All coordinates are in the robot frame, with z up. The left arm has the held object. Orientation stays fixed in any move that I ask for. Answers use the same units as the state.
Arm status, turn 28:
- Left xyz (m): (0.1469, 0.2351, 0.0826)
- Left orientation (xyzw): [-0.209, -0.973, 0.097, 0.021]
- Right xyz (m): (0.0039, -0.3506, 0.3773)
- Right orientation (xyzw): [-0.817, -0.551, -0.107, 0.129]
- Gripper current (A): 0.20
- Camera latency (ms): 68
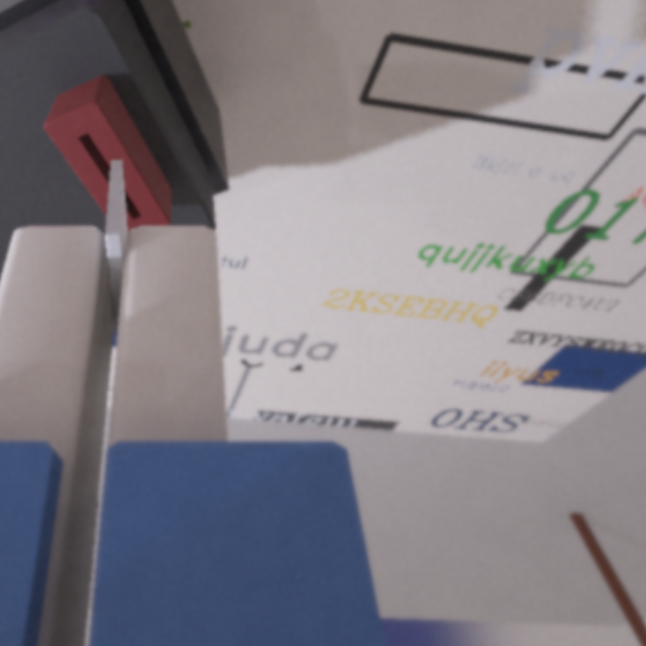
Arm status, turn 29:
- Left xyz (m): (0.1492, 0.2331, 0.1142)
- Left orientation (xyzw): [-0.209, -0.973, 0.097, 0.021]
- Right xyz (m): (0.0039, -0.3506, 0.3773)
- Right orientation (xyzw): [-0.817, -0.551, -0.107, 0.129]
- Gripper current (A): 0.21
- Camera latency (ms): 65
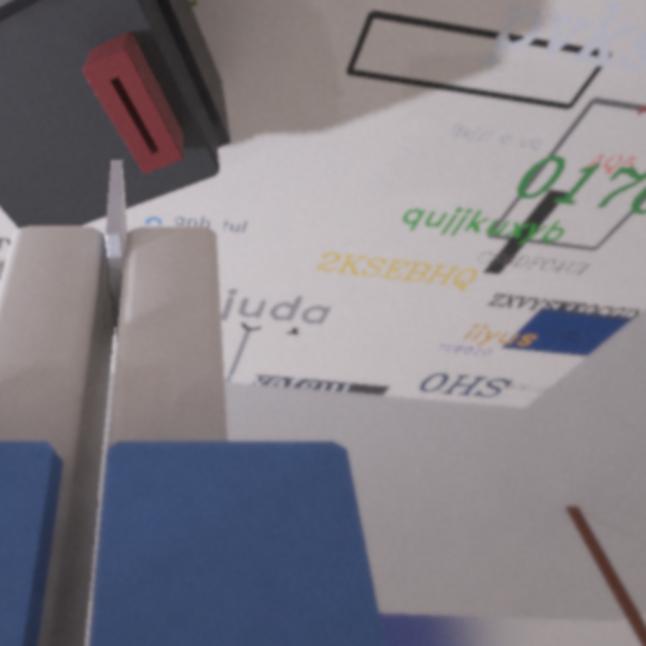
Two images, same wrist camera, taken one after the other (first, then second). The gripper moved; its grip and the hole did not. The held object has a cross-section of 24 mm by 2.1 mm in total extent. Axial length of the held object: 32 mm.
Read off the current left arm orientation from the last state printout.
[-0.209, -0.973, 0.097, 0.021]
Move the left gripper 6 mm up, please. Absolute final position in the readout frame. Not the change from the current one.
(0.1492, 0.2331, 0.1202)
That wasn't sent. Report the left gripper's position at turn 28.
(0.1469, 0.2351, 0.0826)
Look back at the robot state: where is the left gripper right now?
(0.1492, 0.2331, 0.1142)
